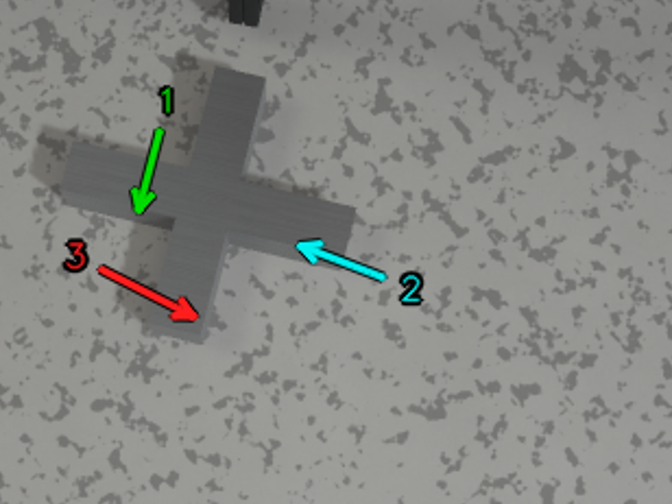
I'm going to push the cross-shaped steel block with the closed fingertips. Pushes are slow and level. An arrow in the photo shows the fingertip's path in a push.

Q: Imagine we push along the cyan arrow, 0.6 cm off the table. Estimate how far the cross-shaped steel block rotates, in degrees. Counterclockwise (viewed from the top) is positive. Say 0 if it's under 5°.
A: 0
